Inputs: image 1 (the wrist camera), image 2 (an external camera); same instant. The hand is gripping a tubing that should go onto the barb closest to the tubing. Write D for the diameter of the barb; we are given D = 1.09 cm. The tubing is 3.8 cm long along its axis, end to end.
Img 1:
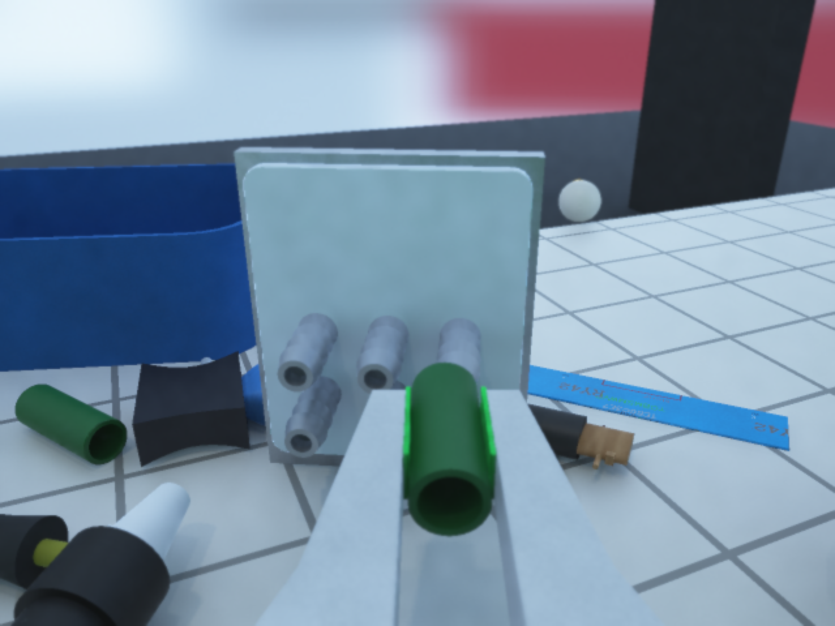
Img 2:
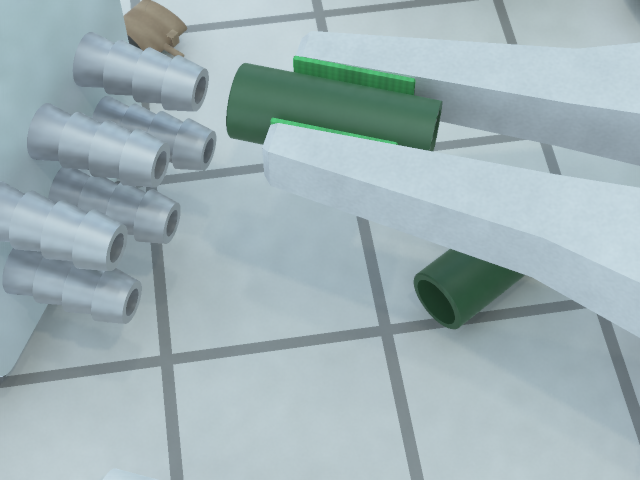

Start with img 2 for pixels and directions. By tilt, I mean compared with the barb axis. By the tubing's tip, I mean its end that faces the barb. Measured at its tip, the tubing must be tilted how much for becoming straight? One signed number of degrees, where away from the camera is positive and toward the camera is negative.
+3°
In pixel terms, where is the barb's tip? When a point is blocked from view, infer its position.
(200, 90)
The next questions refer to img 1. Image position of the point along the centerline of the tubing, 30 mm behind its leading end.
(448, 475)
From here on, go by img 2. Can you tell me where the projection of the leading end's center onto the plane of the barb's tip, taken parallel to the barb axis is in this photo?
(193, 88)
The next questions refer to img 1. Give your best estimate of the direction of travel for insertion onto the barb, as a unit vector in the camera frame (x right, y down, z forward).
[0.08, -0.42, 0.90]
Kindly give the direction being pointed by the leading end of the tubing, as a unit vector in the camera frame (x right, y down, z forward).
[0.00, -0.42, 0.91]
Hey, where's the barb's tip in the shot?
(456, 382)
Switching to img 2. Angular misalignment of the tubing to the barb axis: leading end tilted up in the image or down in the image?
down
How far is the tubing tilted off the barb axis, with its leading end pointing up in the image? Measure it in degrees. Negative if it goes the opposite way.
-4
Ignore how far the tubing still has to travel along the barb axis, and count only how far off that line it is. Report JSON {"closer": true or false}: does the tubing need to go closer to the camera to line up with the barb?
{"closer": false}
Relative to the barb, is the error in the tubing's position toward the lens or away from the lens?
Toward the lens
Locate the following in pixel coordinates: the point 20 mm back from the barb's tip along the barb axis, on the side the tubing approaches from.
(297, 116)
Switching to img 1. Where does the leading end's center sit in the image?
(444, 390)
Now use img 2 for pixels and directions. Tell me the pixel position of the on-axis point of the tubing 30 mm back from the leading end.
(392, 131)
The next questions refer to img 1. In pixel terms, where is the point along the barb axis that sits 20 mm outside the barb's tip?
(453, 431)
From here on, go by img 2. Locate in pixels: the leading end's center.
(237, 100)
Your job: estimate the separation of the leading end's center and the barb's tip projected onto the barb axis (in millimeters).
9 mm
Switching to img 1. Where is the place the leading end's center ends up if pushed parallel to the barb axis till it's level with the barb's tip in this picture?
(446, 370)
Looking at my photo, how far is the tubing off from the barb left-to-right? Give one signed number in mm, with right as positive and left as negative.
-3 mm
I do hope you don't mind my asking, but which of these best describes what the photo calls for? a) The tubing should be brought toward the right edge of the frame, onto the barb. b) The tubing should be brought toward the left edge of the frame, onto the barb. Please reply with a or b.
a
